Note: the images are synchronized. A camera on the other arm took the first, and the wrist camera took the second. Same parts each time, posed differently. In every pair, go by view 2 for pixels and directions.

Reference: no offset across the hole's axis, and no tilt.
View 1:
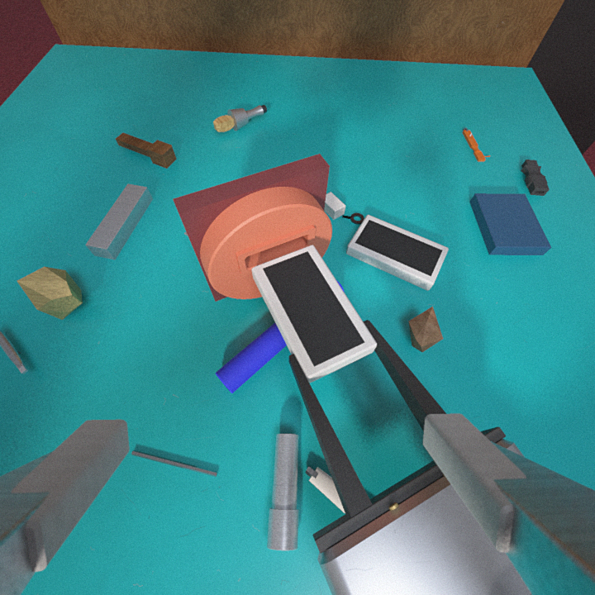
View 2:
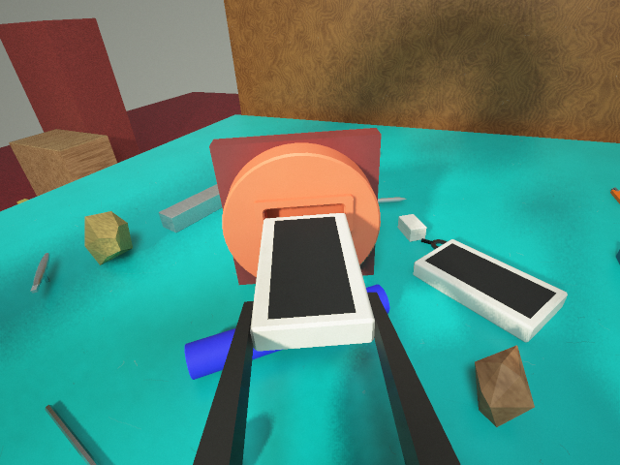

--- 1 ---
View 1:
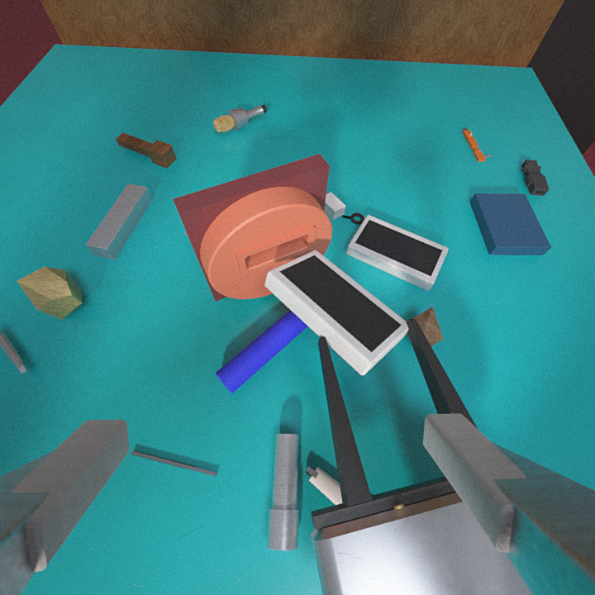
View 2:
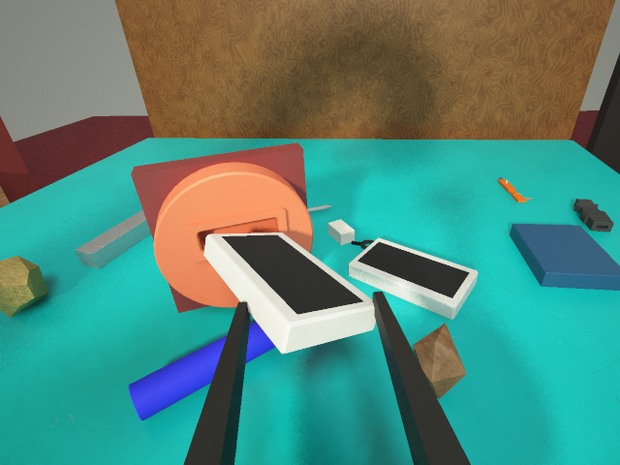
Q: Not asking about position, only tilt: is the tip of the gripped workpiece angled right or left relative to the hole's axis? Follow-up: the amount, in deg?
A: 18° left

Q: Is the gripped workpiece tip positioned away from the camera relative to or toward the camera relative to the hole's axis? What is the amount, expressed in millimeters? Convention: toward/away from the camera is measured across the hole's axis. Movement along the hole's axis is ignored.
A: 4.5 mm toward

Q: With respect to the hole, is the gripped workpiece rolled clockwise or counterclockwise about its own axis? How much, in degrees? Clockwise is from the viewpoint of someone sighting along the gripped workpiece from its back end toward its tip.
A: 19° clockwise

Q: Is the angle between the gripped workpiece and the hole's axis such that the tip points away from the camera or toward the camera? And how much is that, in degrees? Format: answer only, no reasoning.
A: 1° away
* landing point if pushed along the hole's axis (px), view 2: [241, 228]

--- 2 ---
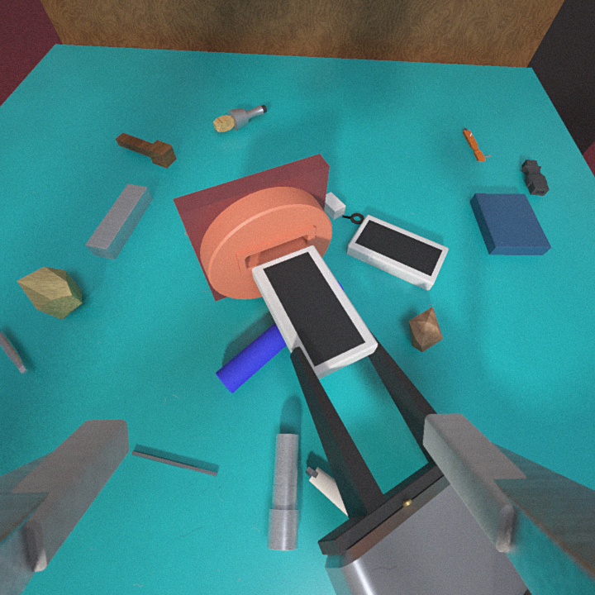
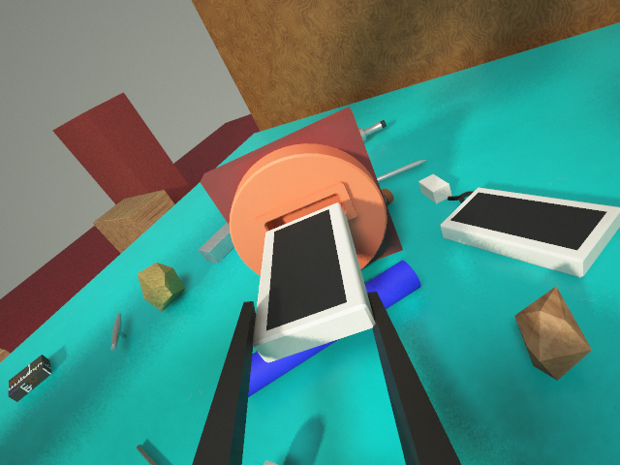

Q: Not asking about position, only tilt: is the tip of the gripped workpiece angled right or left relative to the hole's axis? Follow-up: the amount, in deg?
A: 0°

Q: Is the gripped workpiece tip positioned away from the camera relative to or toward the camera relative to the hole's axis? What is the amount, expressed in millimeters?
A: 0.2 mm toward

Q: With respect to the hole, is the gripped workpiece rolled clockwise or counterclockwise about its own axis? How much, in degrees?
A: 0°

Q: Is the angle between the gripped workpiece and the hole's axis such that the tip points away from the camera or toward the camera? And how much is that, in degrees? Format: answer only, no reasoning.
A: 1° away
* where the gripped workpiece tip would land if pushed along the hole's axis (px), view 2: [305, 218]
